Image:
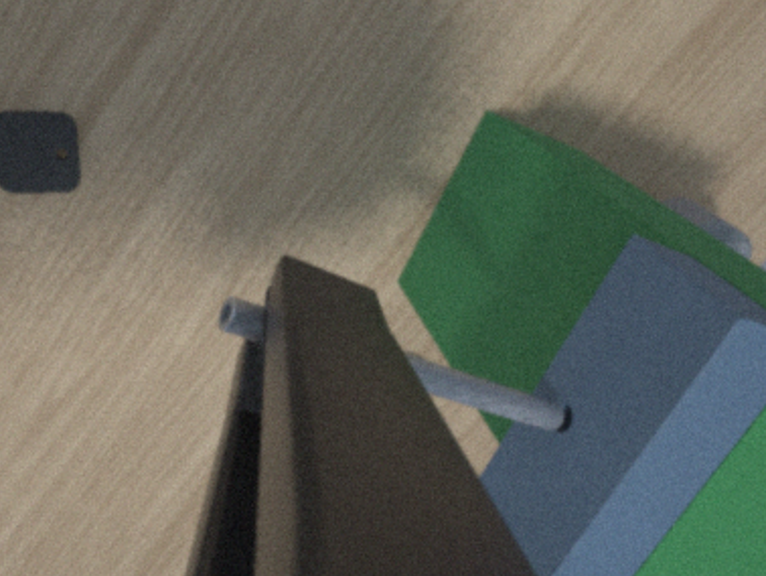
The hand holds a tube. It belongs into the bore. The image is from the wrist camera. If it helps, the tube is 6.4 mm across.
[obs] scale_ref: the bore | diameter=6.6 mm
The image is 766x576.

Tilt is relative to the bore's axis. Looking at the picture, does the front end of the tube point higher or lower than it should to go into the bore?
lower
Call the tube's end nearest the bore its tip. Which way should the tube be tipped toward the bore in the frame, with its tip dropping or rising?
rising
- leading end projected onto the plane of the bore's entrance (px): (560, 418)
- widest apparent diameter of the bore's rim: 29 px
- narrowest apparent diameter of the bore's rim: 20 px
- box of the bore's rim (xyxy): [552, 403, 572, 433]
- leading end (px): (552, 416)
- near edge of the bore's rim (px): (572, 421)
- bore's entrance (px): (562, 418)
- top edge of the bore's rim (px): (566, 404)
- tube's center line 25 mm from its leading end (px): (468, 389)
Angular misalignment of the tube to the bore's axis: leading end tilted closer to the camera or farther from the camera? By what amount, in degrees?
7° farther
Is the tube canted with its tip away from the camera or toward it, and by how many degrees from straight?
Tip away from the camera, 7°
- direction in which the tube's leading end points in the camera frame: [0.84, 0.29, 0.47]
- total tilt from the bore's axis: 7°
